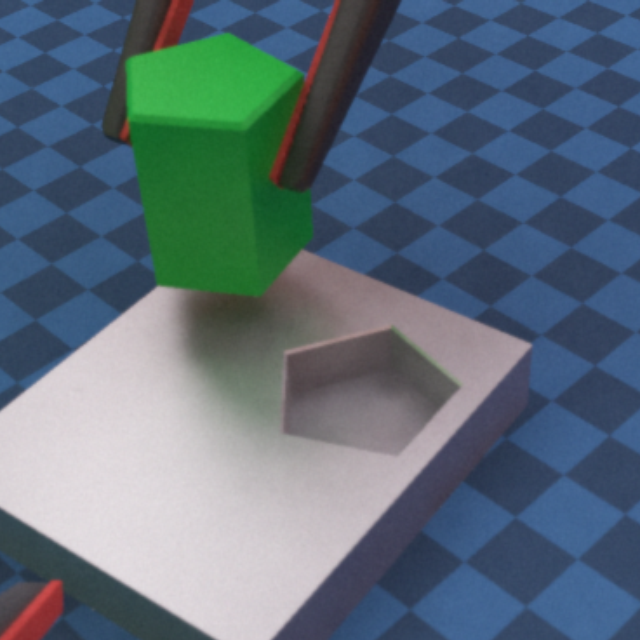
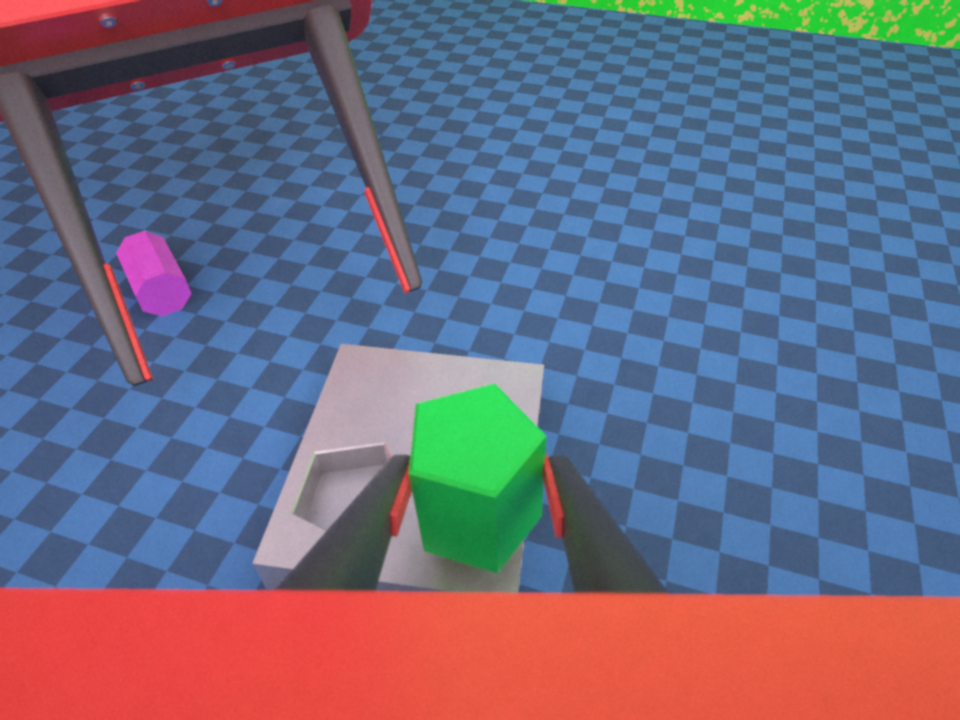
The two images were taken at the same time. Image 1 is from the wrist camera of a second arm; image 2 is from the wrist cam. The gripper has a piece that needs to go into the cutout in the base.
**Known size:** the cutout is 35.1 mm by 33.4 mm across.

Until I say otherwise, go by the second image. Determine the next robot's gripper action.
Roll the piece 8° clockwise, as seen from its tail end. Move the piece 34.9 mm left and 23.5 mm away from the camera. Then guide it straight in.

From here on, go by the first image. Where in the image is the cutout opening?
(363, 387)

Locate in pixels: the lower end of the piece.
(227, 249)

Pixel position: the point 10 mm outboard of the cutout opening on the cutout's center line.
(361, 348)

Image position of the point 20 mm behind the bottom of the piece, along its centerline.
(217, 166)

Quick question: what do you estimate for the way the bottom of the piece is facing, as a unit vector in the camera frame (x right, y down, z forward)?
[0.01, 0.69, 0.72]

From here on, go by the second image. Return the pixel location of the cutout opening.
(351, 487)

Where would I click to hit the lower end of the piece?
(477, 518)

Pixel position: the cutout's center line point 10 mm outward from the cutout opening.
(346, 469)

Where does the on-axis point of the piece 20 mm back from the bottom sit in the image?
(475, 478)

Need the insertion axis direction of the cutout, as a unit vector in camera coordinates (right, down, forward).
[0.01, 0.68, 0.73]

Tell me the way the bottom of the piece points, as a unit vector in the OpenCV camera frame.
[0.03, 0.68, 0.73]

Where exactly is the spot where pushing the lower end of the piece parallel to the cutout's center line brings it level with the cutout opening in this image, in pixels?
(478, 535)

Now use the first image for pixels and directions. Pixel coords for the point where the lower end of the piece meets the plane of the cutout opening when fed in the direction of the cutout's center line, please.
(232, 285)
